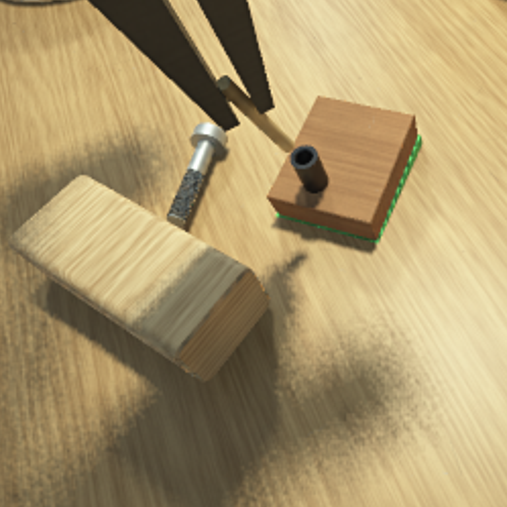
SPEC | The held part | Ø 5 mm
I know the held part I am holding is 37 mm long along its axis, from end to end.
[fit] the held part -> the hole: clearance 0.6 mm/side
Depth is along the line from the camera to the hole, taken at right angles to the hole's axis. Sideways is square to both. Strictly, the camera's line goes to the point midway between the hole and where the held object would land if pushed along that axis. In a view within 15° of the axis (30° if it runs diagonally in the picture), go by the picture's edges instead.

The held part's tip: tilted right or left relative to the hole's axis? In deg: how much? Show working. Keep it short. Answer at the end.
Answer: Tip at (288, 145)
30 mm back along its center line: (237, 97)
If it were straight, that would be at (257, 87)
The difference has a component of 22.3 px left
At about 3.45 px/mm, that's 22.3 / 3.45 = 6.5 mm
Its back end leans asin(6.5 / 30) = 13° that way, so its tip points right
So: 13° right
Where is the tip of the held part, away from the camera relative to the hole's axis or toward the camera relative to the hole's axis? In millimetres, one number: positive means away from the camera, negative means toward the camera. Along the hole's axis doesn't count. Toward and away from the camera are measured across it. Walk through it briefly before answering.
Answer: Tip at (288, 145), hole at (303, 156)
Gap along the axis ≈ 14.5 mm
Pushed straight in, it lands at (300, 168)
Its miss has a component of 9.4 px toward the camera
Scale that way ≈ 2.21 px/mm
Offset = 9.4 / 2.21 = 4.3 mm
So: -4.3
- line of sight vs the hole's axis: 38°
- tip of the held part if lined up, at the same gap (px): (292, 133)
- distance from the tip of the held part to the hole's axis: 5.3 mm
